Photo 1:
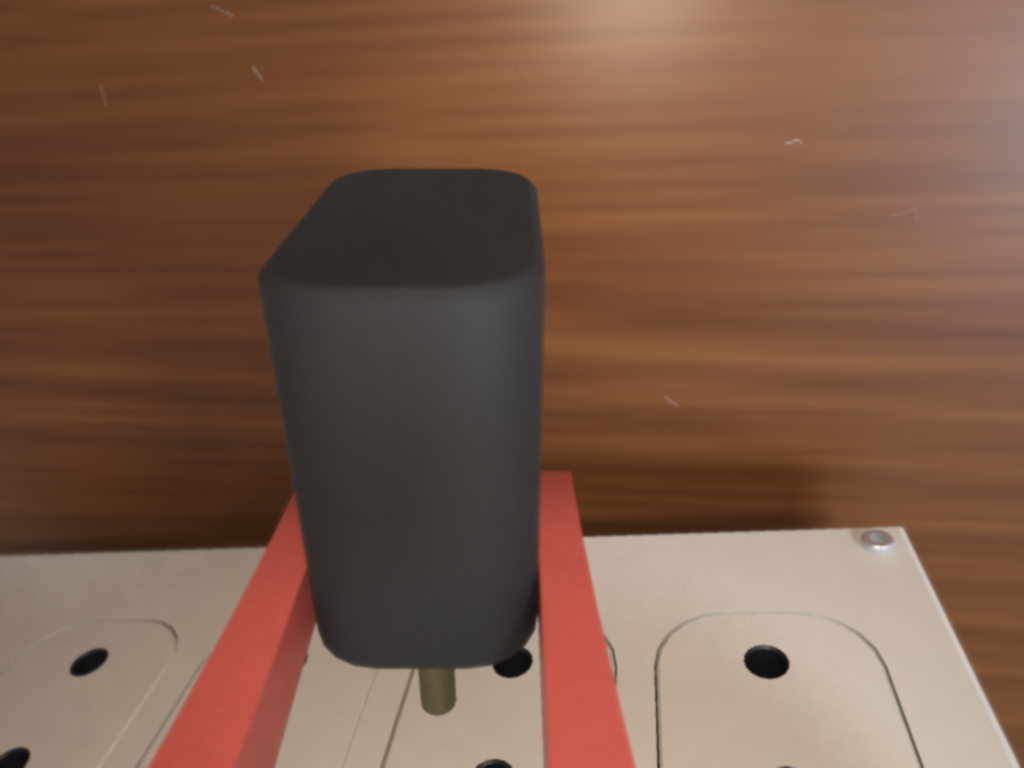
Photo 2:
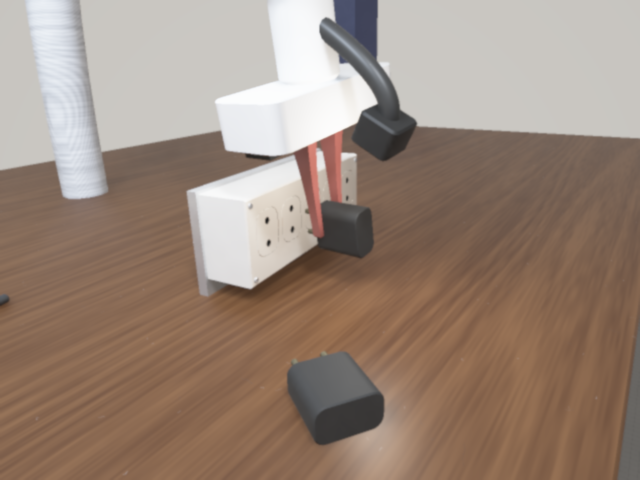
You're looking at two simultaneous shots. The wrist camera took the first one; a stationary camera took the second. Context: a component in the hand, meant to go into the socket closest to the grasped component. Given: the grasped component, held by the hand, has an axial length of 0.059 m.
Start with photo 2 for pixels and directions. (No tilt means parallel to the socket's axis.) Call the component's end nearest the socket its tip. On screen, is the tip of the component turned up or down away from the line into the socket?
up
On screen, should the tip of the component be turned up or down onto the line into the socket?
down
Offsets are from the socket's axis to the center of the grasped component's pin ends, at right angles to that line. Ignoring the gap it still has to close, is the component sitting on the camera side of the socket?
No
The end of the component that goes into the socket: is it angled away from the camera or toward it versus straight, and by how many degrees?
Away from the camera, 9°
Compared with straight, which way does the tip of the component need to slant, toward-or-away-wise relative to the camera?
Toward the camera
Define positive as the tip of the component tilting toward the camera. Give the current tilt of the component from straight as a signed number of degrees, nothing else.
-9
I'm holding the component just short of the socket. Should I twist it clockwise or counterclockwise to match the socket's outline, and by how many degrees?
Clockwise, 8 degrees.
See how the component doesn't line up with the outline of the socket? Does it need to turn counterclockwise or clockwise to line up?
clockwise
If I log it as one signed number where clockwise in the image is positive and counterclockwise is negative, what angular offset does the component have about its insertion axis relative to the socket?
-8°
